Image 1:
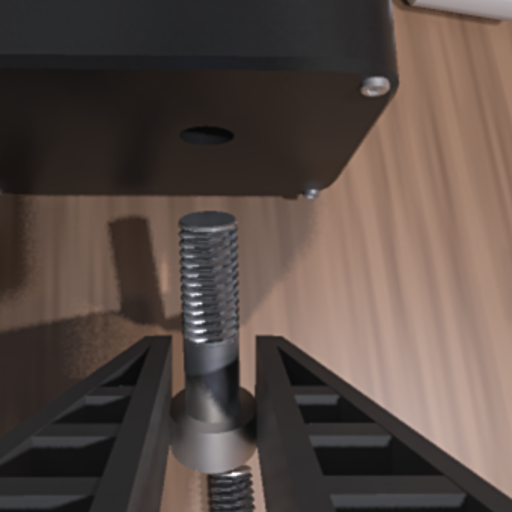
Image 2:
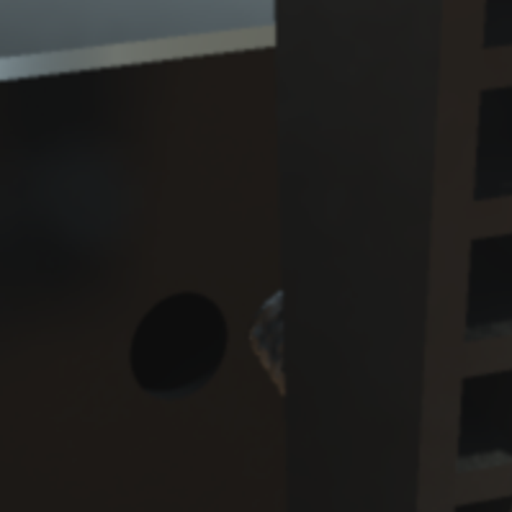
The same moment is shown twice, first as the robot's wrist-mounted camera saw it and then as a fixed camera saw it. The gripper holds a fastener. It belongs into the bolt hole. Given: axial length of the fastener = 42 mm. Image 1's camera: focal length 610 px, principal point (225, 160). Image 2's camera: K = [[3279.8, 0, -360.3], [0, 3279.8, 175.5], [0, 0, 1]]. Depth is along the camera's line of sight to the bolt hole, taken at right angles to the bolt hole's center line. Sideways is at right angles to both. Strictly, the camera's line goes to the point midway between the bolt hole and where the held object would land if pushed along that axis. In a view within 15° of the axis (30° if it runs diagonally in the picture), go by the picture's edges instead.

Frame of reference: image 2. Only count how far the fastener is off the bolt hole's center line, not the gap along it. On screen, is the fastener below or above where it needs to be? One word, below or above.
above
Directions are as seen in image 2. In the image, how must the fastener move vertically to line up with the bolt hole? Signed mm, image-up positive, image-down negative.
-7.8 mm
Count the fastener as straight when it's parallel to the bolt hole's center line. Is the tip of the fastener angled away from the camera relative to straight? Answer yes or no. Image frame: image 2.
no
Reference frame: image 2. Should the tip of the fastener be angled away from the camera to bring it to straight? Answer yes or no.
yes
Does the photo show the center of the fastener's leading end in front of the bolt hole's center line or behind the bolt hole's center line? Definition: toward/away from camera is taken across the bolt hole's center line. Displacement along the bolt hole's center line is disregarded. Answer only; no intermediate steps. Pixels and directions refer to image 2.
in front
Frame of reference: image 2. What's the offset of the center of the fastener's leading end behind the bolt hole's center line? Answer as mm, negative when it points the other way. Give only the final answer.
-4.5
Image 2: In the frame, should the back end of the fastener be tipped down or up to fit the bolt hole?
up
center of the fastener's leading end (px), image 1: (207, 218)
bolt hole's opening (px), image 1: (206, 136)
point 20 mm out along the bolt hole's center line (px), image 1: (205, 241)
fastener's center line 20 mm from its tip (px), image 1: (210, 330)
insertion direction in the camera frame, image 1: [0.00, -0.95, 0.31]
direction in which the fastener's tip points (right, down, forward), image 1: [-0.02, -0.98, -0.20]
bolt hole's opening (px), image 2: (179, 346)
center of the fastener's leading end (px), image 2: (296, 311)
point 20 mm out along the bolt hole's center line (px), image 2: (301, 418)
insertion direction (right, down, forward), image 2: [-0.38, -0.27, 0.88]
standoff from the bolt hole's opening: 17.8 mm
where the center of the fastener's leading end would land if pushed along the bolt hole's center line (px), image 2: (186, 252)
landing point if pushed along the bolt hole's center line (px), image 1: (208, 118)
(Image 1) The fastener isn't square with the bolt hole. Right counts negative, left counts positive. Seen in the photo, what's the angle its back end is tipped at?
-2°
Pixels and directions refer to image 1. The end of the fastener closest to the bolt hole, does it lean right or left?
It leans left.
